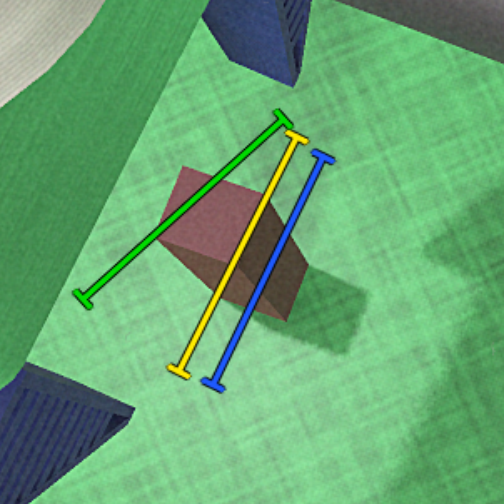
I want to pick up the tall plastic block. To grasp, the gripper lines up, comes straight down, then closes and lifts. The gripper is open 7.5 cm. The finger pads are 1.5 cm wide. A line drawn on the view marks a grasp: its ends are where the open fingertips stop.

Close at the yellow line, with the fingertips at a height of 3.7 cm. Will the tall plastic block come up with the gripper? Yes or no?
Yes
